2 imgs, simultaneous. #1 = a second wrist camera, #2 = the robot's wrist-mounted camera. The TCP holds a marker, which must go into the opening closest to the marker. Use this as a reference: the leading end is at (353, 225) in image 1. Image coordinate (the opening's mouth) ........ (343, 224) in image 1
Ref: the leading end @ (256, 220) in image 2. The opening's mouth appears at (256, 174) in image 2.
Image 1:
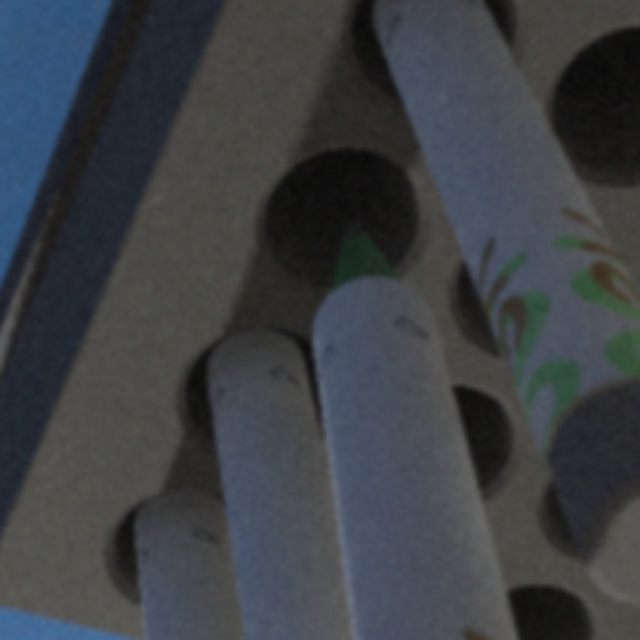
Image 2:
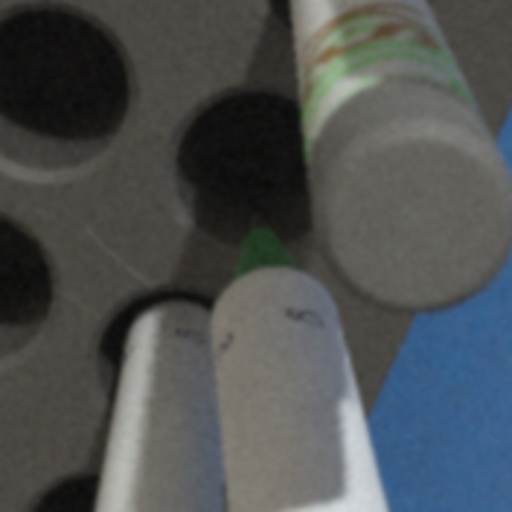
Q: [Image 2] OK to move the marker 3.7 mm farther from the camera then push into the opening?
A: Not yet. That move goes the wrong way. Swing the marker's rear end 4° left and 5° closer to the camera, pivoting on its leading end. Move the marker 3.7 mm closer to the camera. Then slide it straight in.
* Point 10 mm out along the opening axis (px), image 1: (354, 262)
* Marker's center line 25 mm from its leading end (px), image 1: (370, 313)
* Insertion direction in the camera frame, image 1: [-0.12, -0.54, 0.83]
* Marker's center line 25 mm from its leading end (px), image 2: (271, 307)
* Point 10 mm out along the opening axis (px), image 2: (256, 197)
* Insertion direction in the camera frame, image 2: [0.06, -0.30, 0.95]
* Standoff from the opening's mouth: 7.2 mm
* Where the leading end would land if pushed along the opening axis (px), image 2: (256, 203)
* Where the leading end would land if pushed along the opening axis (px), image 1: (345, 199)
